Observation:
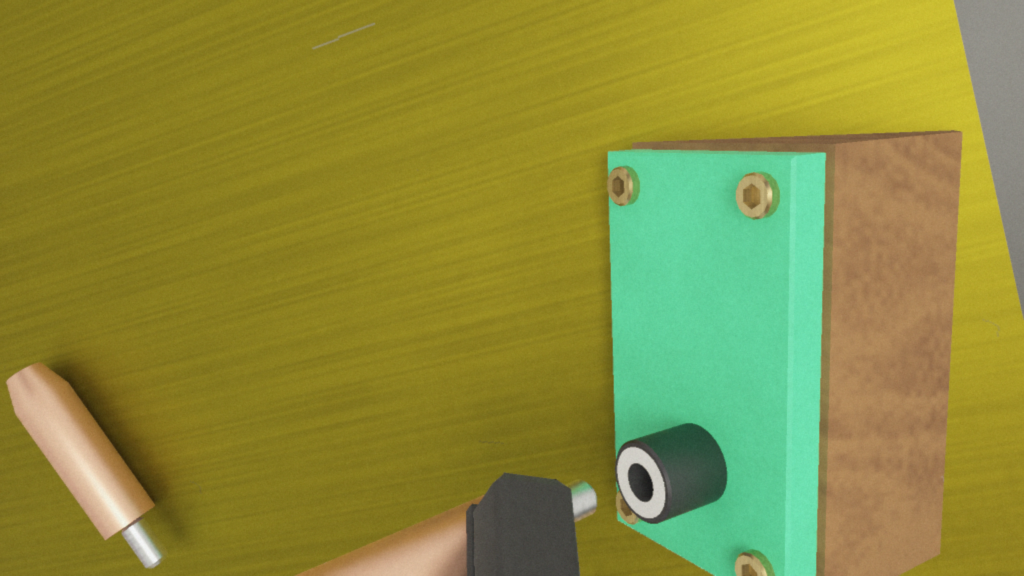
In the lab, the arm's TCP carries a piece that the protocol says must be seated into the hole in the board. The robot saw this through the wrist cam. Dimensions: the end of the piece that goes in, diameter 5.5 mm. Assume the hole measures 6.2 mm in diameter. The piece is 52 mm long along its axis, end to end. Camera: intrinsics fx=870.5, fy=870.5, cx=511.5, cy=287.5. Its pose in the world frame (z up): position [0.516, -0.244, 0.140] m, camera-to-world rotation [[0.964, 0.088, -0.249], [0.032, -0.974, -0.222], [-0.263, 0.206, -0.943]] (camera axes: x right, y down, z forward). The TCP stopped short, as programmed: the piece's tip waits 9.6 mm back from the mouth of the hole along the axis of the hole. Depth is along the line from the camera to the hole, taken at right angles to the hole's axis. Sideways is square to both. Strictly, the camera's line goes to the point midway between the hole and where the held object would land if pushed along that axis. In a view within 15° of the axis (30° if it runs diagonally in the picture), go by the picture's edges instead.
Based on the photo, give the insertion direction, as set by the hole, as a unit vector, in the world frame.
[0.67, 0.06, -0.74]

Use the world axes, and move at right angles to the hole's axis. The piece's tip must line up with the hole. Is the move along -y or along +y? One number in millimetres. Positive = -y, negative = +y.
0.4

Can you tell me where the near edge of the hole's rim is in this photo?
[651, 478]

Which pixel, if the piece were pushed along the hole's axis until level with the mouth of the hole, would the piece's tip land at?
[637, 478]

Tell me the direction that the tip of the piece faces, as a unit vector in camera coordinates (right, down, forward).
[0.81, -0.22, 0.54]

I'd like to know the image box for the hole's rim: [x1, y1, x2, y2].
[627, 462, 653, 502]

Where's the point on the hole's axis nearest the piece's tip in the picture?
[591, 499]

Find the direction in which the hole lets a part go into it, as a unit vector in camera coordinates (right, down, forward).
[0.84, -0.15, 0.52]

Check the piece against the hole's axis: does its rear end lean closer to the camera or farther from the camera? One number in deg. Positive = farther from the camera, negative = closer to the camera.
0

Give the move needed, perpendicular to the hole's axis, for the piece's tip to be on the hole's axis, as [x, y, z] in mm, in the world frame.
[0.5, -0.4, 0.4]

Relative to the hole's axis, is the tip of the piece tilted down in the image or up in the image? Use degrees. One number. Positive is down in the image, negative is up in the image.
-5

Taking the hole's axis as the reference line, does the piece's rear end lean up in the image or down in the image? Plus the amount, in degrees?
Down, 5°

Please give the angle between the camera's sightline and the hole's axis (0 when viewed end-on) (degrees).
54°

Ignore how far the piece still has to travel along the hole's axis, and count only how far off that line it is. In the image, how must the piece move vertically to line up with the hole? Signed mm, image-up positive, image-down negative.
-0.7 mm

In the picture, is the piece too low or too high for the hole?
It's too high in the picture.

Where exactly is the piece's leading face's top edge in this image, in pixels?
[583, 482]

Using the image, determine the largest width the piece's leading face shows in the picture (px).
26 px

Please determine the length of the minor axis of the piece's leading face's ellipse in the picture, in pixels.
14 px

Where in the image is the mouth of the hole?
[640, 482]

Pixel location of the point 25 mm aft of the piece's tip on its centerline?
[446, 560]

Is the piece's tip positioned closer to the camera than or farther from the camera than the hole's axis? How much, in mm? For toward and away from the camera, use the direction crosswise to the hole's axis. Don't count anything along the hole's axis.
Farther, 0.3 mm

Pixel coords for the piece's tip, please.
[588, 495]
